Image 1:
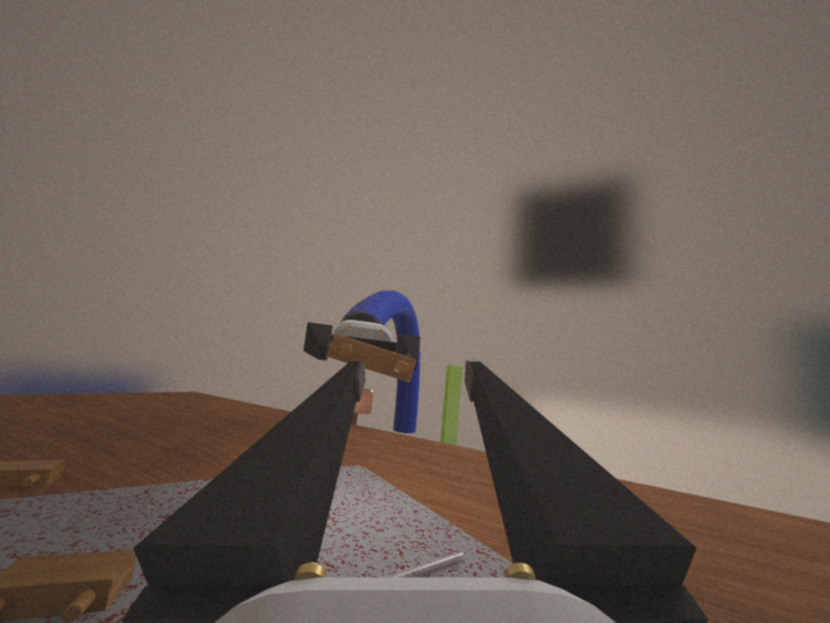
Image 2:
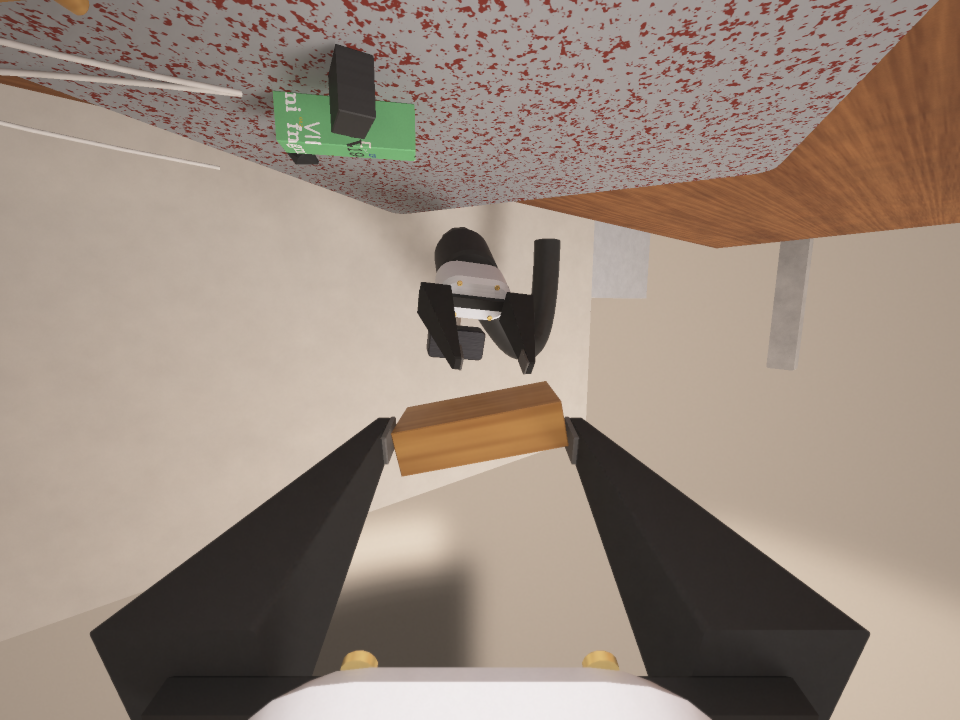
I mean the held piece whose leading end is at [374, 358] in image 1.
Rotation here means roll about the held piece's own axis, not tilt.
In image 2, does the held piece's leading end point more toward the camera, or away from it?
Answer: Away
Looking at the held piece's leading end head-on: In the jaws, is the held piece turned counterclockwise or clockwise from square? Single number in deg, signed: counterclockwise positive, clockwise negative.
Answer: -11
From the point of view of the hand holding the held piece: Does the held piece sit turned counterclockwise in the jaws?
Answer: Yes
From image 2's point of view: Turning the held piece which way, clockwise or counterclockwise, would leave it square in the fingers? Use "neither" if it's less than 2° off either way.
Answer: Clockwise
